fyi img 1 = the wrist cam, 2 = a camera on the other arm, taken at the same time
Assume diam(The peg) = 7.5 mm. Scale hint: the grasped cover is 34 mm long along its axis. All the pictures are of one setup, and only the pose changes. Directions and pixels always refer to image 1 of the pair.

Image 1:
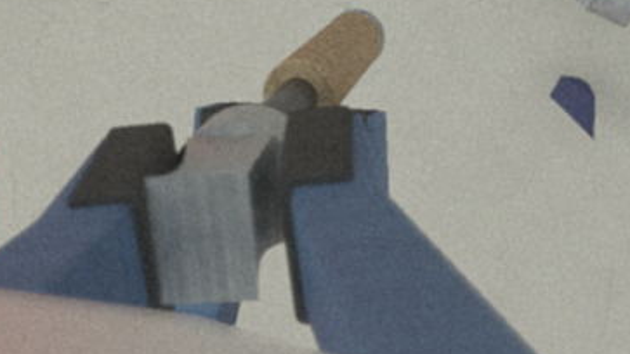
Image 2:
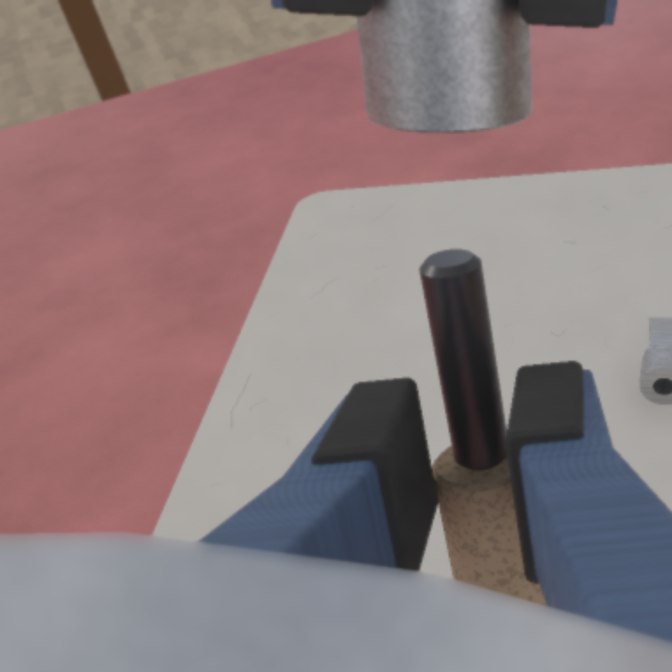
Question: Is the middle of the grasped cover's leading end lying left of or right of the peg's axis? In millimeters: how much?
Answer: 2.8 mm right
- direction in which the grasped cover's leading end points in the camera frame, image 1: [0.06, -0.25, 0.97]

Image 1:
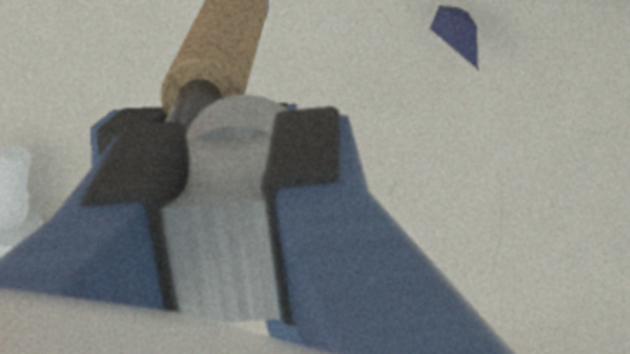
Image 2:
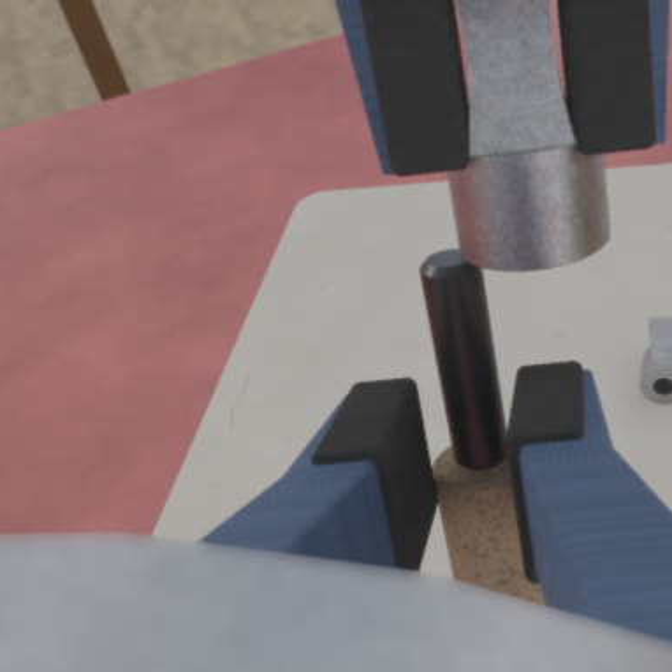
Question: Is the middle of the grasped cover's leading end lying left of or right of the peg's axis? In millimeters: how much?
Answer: 9.4 mm right
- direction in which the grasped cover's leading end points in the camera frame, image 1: [-0.02, -0.39, 0.92]
